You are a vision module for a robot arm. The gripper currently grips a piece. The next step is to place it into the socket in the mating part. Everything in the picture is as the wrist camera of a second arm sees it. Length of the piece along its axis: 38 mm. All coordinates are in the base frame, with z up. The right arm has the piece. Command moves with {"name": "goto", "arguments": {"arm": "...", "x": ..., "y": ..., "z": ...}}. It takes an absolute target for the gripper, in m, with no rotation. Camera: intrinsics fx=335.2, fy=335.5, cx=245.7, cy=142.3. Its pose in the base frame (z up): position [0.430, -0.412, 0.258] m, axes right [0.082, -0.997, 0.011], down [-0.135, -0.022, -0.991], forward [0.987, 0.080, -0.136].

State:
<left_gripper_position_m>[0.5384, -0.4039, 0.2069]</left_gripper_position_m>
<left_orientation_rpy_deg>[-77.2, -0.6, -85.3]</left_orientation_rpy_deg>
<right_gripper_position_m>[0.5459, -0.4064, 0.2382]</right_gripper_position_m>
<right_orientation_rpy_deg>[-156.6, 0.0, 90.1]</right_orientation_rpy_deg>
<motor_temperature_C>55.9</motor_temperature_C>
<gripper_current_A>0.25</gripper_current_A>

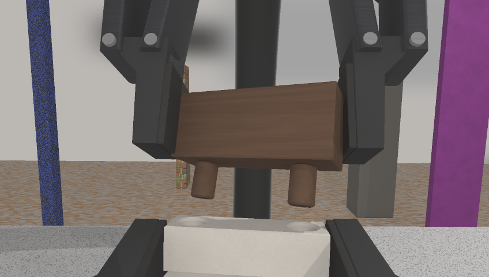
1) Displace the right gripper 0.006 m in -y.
{"name": "goto", "arguments": {"arm": "right", "x": 0.5459, "y": -0.4124, "z": 0.2382}}
